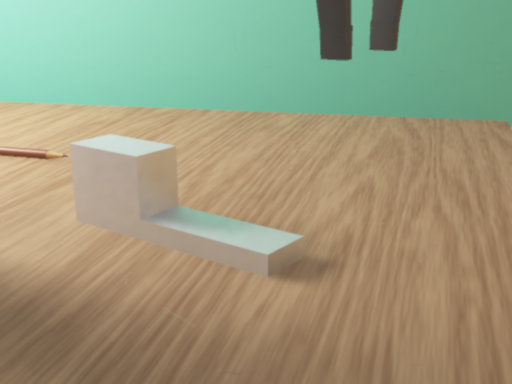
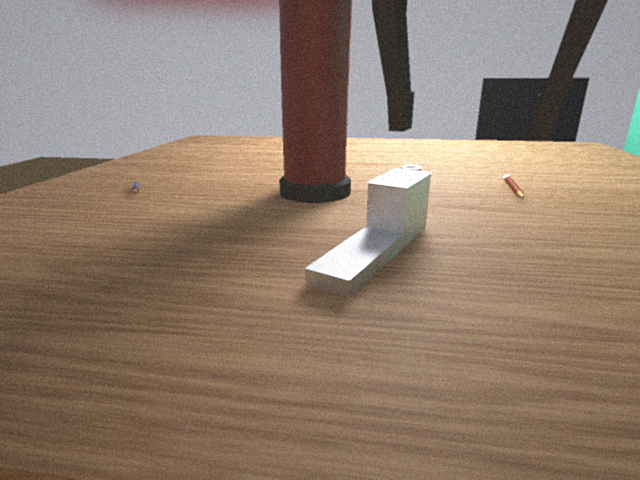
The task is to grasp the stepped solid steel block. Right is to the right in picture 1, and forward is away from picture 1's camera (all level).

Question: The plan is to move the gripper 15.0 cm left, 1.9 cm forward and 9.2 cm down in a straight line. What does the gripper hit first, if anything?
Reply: The stepped solid steel block
